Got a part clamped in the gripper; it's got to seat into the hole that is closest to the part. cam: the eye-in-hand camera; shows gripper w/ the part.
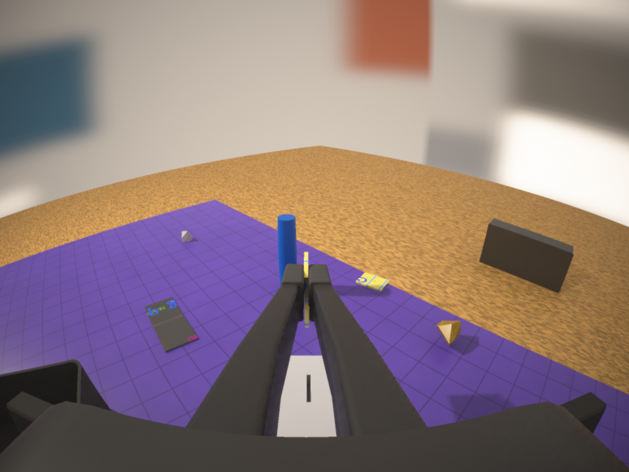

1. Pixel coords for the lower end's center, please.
[306, 313]
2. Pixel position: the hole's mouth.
[308, 387]
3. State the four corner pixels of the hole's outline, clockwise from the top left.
[306, 374], [310, 374], [310, 402], [306, 402]
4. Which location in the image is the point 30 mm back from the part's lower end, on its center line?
[306, 267]
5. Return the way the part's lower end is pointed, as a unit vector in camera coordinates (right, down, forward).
[0.00, 0.90, 0.44]
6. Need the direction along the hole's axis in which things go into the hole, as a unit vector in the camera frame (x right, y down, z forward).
[-0.01, 0.91, 0.42]
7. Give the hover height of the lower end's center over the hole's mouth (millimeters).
69 mm
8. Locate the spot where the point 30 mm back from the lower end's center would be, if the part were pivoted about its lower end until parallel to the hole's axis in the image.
[306, 266]
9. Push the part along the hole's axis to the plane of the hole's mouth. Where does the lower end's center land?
[307, 388]
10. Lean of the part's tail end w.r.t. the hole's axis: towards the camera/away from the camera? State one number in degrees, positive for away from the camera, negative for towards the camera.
-2
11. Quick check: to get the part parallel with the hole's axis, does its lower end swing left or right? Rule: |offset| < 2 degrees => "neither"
neither
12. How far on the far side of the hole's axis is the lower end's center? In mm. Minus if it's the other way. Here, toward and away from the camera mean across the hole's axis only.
0
